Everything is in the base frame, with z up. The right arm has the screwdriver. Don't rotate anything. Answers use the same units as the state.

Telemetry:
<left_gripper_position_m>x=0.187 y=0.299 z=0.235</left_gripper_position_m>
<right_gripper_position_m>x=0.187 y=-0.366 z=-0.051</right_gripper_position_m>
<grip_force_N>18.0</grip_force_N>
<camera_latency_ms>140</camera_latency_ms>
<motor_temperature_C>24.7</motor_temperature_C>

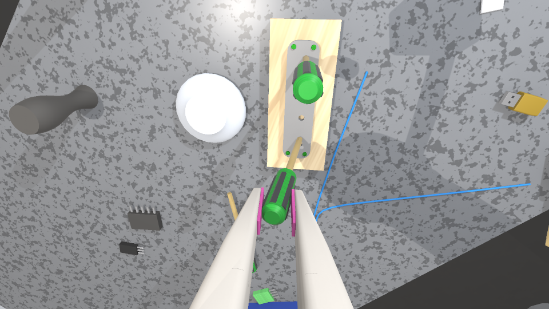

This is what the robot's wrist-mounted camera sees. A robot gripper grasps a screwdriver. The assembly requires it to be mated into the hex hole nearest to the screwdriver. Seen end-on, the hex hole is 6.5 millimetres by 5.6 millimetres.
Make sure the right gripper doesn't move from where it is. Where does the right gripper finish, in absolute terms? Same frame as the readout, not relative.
x=0.187 y=-0.366 z=-0.051
